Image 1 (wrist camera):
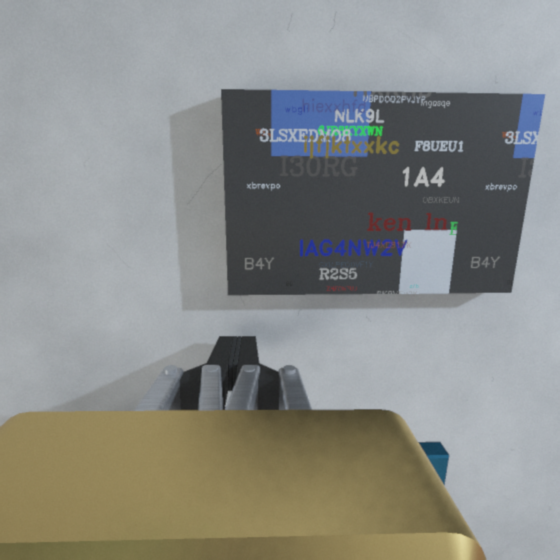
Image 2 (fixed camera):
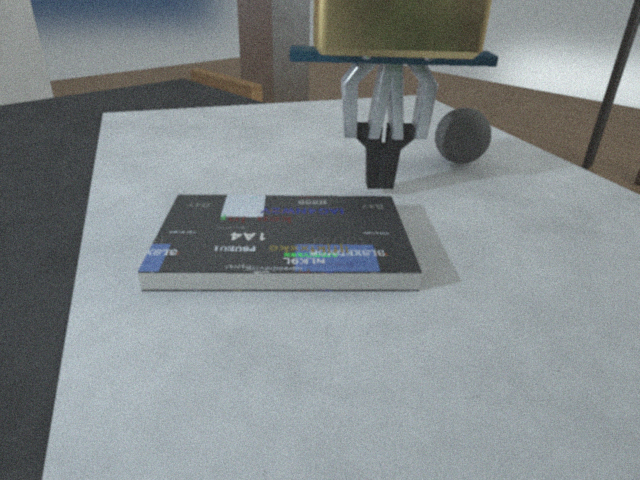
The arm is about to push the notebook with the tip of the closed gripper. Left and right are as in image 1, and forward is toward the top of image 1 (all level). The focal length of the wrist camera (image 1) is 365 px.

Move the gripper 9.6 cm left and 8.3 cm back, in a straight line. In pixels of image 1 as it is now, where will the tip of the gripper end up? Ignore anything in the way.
[56, 497]

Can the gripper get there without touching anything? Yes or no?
No

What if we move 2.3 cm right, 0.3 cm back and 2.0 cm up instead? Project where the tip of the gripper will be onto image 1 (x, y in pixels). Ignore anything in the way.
[287, 374]

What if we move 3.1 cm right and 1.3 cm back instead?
[302, 371]

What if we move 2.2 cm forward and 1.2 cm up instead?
[234, 312]

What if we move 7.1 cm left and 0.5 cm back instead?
[87, 361]

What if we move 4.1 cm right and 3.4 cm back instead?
[320, 409]
